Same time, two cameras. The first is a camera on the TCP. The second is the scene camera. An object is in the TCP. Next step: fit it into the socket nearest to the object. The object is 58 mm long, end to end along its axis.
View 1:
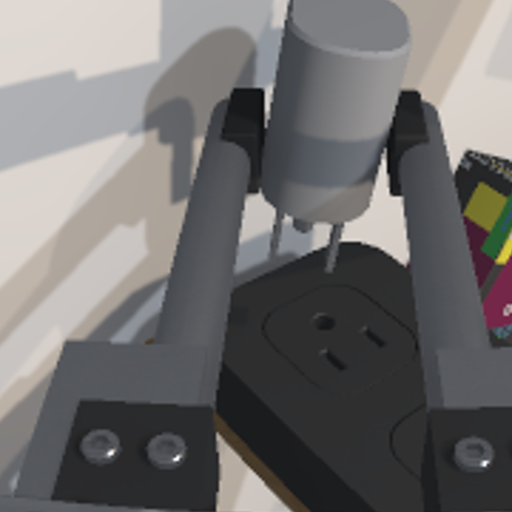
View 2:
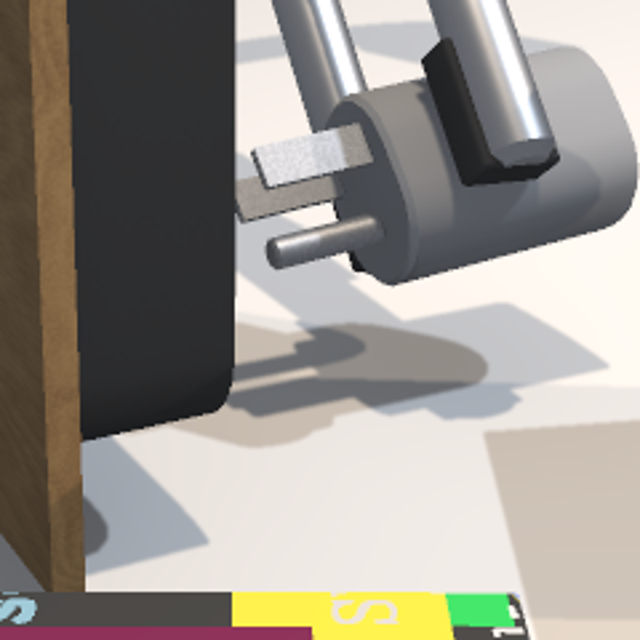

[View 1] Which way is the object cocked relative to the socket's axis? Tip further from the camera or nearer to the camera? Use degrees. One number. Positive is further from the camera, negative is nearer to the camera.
2
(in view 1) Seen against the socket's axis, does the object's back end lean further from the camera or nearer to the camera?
Nearer
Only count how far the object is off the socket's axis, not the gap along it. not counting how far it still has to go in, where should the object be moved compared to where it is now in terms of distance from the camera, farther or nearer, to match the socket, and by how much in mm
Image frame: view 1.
nearer, 6.1 mm
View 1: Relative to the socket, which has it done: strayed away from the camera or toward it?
away
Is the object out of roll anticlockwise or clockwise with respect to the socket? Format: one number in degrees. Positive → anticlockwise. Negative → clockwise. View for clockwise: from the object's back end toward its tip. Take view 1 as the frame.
-41
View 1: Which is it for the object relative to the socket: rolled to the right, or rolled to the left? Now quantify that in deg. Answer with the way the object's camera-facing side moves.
Left, 41 degrees
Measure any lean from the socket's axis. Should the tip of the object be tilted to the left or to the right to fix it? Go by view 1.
The tip should be tilted to the right.
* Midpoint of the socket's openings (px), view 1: [339, 335]
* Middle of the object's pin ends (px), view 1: [301, 244]
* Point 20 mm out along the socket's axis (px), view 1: [348, 272]
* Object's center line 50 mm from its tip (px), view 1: [343, 51]
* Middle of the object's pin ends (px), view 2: [257, 218]
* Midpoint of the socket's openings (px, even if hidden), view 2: [129, 166]
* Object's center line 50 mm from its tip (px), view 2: [546, 147]
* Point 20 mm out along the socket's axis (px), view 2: [259, 146]
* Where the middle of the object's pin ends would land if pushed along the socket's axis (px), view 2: [120, 242]
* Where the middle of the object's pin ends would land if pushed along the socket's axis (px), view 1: [295, 312]
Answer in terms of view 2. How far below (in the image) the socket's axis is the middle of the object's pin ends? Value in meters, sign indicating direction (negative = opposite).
0.0102
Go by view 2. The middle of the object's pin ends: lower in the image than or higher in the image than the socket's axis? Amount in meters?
Lower, 0.0102 m
